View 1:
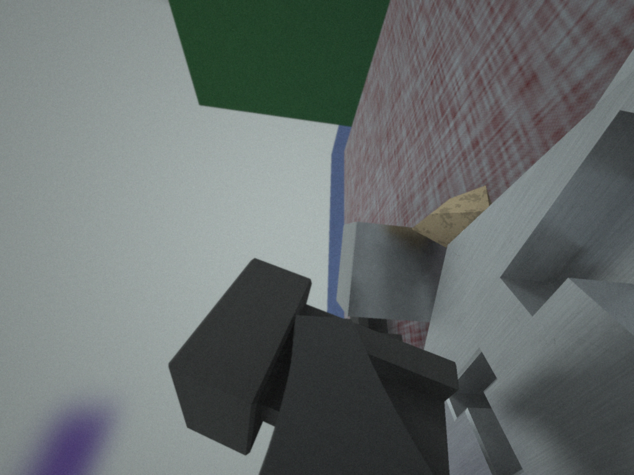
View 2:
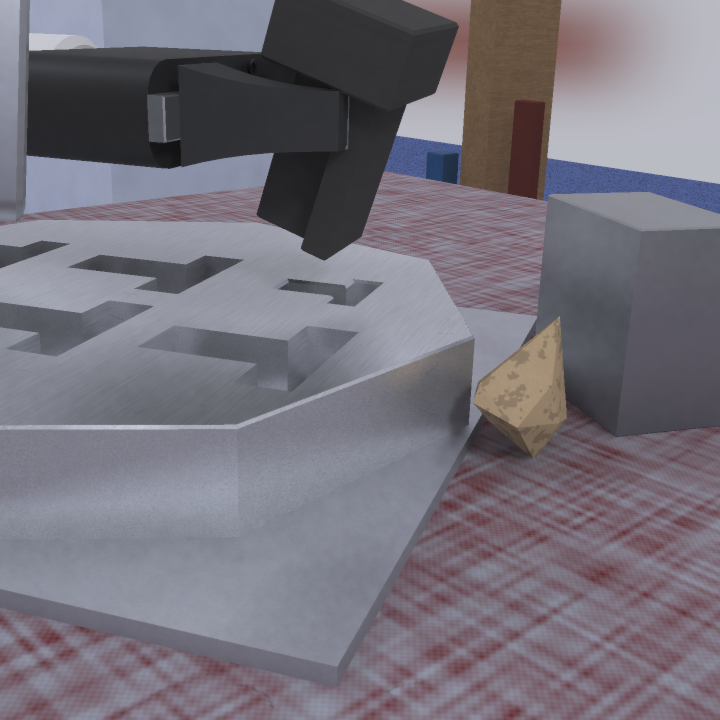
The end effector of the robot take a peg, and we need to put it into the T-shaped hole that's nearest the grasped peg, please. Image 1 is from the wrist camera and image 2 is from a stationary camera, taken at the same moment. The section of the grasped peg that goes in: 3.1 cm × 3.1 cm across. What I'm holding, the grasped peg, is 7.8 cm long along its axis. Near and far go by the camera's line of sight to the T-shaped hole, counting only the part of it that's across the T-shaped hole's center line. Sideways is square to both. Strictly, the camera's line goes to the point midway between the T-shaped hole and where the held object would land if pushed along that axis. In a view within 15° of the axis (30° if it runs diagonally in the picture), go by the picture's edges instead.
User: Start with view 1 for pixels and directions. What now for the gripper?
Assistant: Tilt the peg's tail end 19 deg down in the image and 3 deg towards the camera, pivoting on its leading end. Turn it 3 deg counterclockwise, as seen from its tail end. Shift the peg 4.1 mm up in the image and 6.4 mm away from the camera. Then slide it straight in.
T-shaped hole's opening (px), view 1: (481, 417)
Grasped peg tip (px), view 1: (437, 430)
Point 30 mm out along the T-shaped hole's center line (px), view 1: (399, 414)
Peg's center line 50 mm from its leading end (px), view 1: (292, 369)
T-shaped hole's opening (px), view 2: (324, 288)
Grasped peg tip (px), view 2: (303, 231)
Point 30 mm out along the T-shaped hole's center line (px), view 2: (325, 202)
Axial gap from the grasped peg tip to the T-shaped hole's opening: 20.5 mm
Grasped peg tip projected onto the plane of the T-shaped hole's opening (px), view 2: (302, 289)
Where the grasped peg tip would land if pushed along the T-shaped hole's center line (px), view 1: (497, 432)
